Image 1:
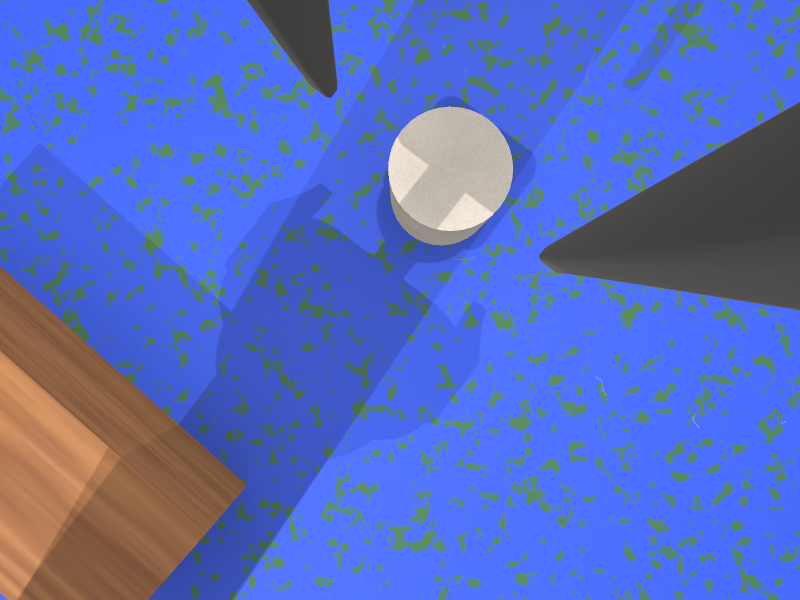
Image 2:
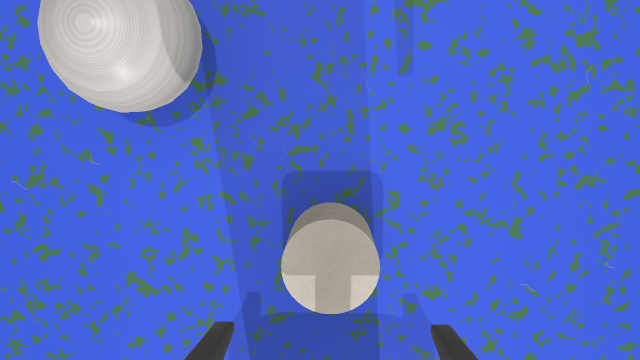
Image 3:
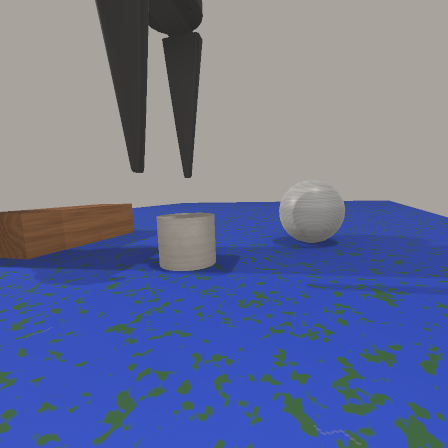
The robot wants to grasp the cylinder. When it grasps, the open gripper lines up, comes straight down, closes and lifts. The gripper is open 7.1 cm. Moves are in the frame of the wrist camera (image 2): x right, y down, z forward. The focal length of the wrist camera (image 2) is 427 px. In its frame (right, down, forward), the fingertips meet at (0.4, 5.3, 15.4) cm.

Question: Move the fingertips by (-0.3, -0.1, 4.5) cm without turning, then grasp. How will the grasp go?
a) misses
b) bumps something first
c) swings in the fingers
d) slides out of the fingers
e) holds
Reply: d
